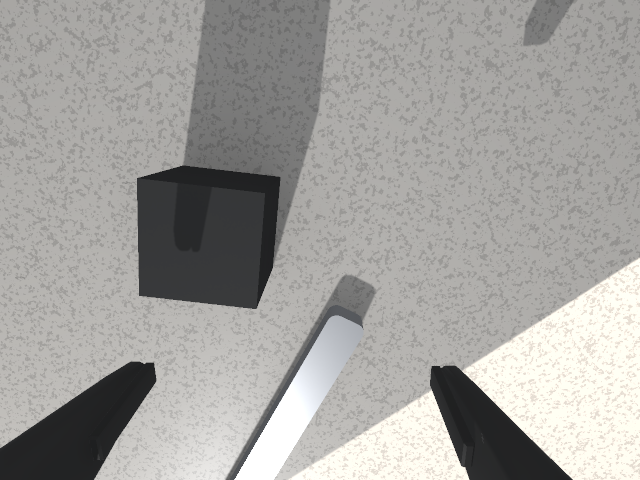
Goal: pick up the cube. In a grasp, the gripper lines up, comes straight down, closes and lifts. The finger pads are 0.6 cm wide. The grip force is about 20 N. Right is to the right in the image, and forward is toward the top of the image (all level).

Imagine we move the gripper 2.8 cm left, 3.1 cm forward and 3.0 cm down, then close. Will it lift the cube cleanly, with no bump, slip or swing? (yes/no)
yes

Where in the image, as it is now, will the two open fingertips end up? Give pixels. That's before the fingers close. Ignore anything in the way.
(99, 232) and (327, 233)

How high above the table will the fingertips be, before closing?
2.5 cm
